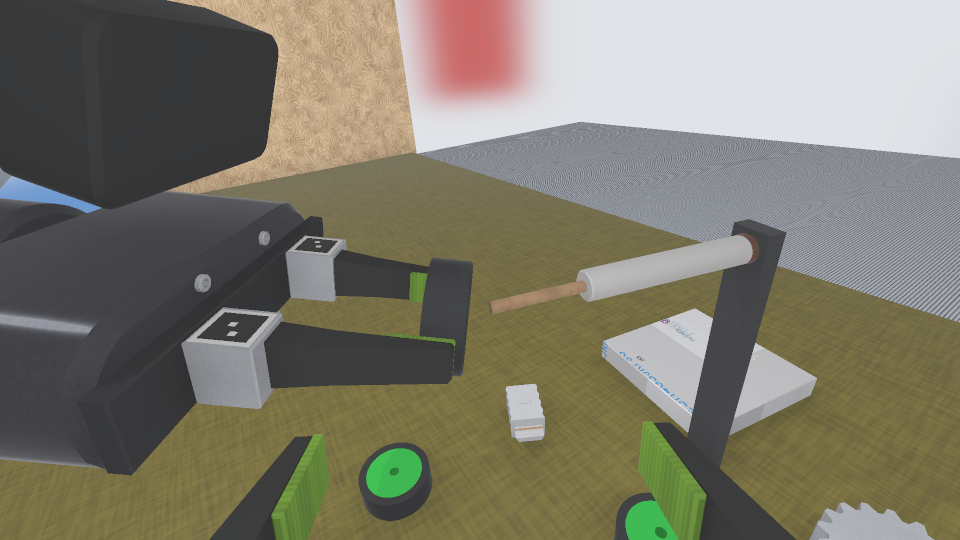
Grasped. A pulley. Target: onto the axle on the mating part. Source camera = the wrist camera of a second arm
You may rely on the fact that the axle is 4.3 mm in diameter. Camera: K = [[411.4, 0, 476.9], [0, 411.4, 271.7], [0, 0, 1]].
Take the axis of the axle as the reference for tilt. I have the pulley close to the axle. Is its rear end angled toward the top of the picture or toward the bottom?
Top
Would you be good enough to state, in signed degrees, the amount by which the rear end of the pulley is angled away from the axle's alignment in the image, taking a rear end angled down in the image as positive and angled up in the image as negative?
-19°
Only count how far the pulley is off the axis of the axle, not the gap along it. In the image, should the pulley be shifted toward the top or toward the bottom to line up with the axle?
Toward the top
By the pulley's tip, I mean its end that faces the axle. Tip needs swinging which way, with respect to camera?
Away from the camera.
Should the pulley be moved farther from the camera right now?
Yes
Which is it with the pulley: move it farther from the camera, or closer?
Move it farther from the camera, 2.5 mm.
